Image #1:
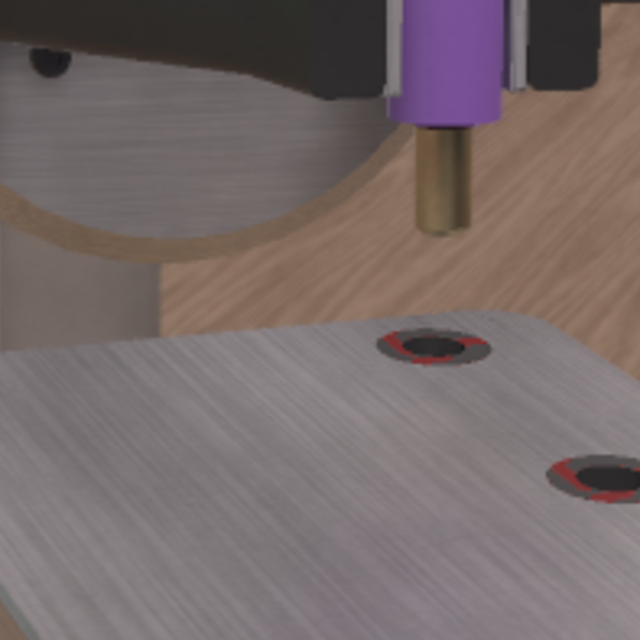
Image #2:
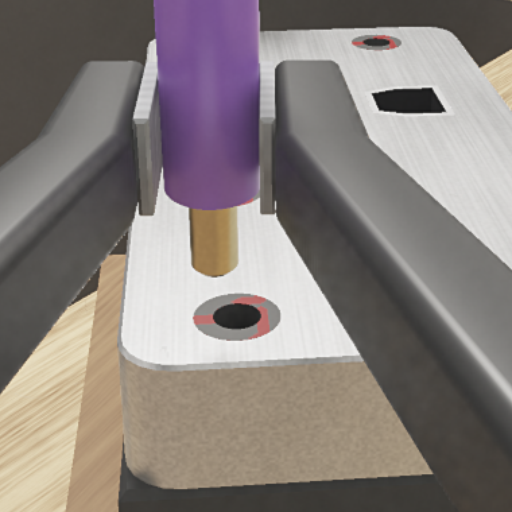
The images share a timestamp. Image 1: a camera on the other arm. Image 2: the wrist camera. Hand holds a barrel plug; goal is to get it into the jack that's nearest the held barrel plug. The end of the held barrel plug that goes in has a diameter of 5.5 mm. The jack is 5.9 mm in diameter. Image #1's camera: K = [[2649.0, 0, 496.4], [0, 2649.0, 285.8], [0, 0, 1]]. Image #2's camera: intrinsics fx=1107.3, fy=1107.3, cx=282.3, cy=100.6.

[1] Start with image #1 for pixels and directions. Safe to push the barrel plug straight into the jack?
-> No. Tilt the barrel plug's tail end 2° right and 5° closer to the camera, pivoting on its tip. Move the barrel plug 5.3 mm closer to the camera. Then slide it straight in.
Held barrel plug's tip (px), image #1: (442, 233)
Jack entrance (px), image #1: (433, 347)
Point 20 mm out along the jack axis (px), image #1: (444, 137)
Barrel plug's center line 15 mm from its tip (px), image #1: (444, 73)
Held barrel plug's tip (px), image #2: (215, 267)
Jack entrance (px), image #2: (237, 316)
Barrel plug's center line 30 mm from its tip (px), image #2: (207, 24)
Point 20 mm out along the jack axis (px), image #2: (233, 166)
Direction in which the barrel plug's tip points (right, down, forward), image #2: [0.00, 0.90, 0.44]
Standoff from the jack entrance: 9.5 mm
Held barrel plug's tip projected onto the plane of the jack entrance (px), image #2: (217, 338)
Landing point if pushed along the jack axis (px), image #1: (437, 329)
